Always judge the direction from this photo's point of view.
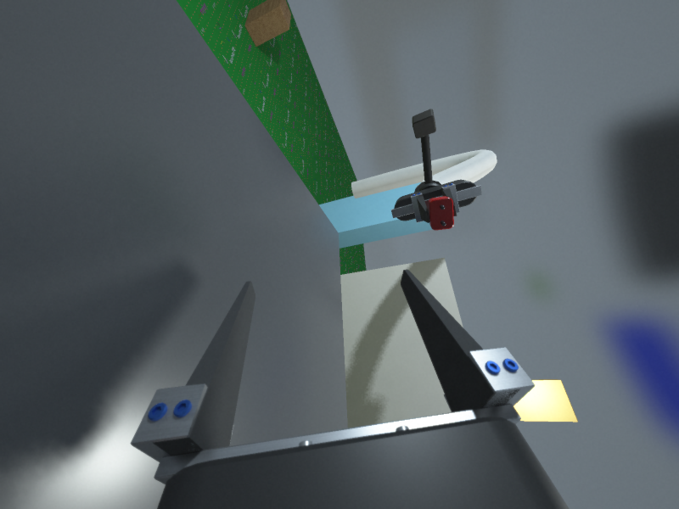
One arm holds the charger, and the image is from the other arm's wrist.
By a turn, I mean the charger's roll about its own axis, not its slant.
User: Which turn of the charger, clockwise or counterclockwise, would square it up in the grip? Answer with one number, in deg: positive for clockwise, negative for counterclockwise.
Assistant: -7
